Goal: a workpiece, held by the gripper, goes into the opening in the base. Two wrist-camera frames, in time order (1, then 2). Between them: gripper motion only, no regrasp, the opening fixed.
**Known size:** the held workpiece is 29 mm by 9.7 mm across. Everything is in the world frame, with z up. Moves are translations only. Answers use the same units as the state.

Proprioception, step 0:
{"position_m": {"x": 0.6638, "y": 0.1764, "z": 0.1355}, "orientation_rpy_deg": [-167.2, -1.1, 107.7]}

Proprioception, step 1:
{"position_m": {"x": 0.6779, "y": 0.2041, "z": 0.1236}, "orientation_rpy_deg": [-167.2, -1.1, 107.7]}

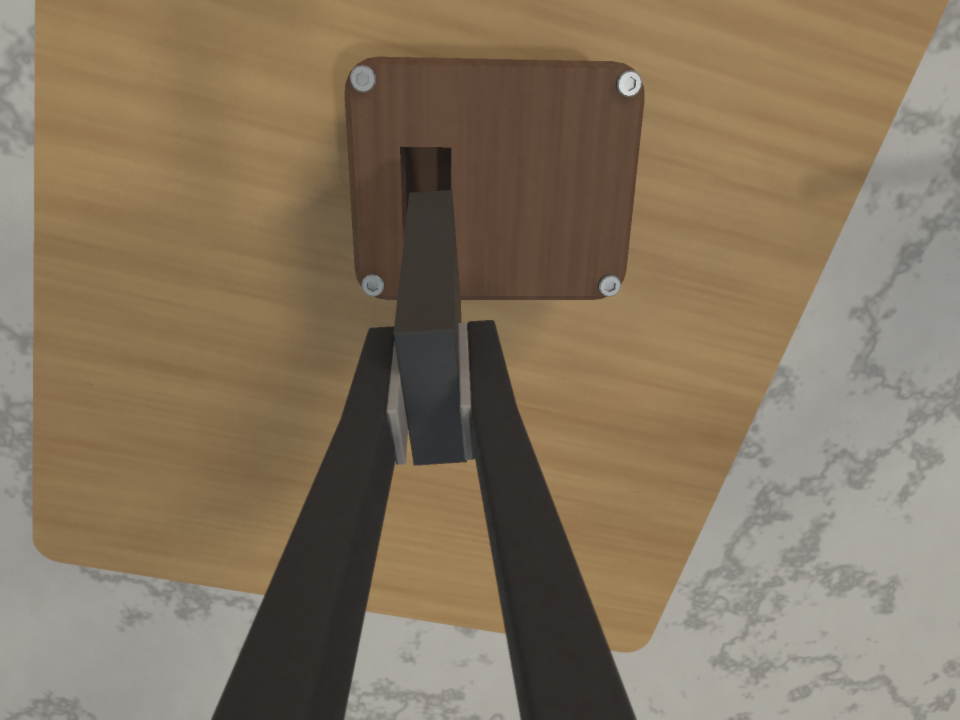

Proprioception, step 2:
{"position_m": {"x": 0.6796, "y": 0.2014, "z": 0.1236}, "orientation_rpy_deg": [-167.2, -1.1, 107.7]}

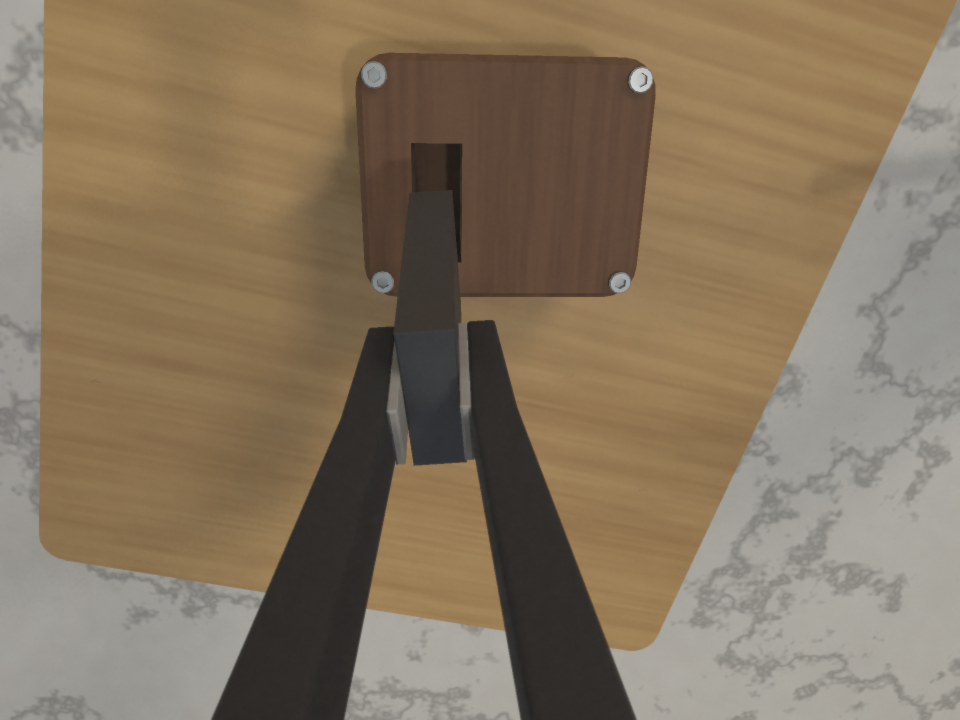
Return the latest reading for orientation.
[-167.2, -1.1, 107.7]
